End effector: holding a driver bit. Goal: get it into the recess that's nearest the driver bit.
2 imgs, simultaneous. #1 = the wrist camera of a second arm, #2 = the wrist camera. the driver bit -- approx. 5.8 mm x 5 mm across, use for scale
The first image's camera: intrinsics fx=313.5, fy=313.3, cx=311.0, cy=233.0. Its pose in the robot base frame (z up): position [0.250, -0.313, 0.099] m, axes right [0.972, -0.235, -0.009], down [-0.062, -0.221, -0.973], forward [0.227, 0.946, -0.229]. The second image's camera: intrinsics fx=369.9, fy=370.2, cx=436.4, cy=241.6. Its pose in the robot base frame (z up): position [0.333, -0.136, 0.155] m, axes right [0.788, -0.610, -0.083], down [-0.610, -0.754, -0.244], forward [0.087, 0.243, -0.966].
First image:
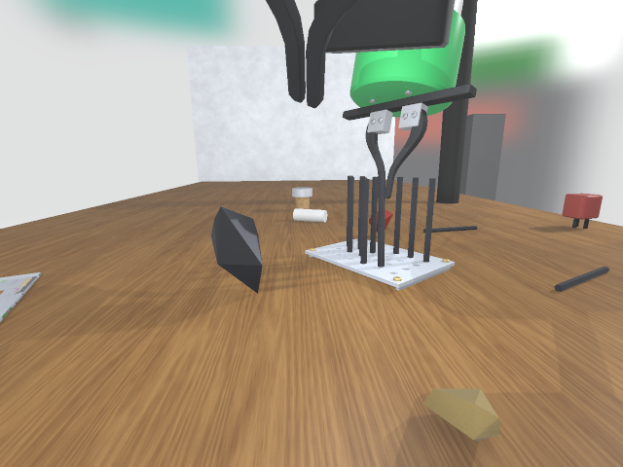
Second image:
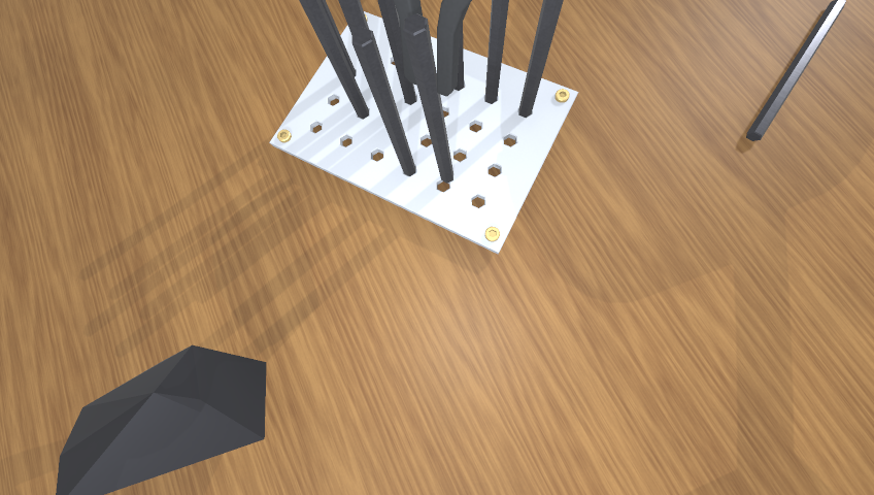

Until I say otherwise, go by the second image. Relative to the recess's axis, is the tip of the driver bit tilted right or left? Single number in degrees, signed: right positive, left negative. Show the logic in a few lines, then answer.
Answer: Tip at (447, 177)
50 mm back along its center line: (432, 107)
If it were straight, that would be at (438, 106)
The difference has a component of 5.6 px left
At about 3.44 px/mm, that's 5.6 / 3.44 = 1.6 mm
Its top leans asin(1.6 / 50) = 2° that way, so its tip points right
So: +2

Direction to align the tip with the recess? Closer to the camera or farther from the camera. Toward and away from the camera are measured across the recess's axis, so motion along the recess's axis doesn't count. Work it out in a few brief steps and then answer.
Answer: The second image: tip at (447, 177), recess at (443, 184)
The first image: tip at (381, 266), recess at (377, 267)
Let g be the gap along the axis, d the offset away from the second image's camera, and s the offset to the right in the second image
s ≈ 2.3 mm
In the second image it looks 2.8 mm out along the axis: 0.39 g + 0.92 d - 0.02 s = 2.8
In the first image it looks 1.1 mm out along the axis: 0.94 g + 0.33 d - 0.02 s = 1.1
Solving: g = 0.2 mm, d = 3.0 mm
So: Closer

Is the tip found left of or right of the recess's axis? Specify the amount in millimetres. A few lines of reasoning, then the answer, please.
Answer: Tip at (447, 177), recess at (443, 184)
Gap along the axis ≈ 0.2 mm
Pushed straight in, it lands at (447, 177)
Its miss has a component of 5.5 px right
Scale that way ≈ 2.38 px/mm
Offset = 5.5 / 2.38 = 2.3 mm
So: 2.3 mm right
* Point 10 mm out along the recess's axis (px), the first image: (378, 256)
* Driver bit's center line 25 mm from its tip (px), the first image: (381, 237)
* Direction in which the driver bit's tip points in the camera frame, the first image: [0.04, 0.98, 0.22]
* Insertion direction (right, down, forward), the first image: [0.01, 0.97, 0.23]
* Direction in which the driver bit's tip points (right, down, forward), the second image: [0.12, 0.24, 0.96]
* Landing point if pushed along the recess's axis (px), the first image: (380, 266)
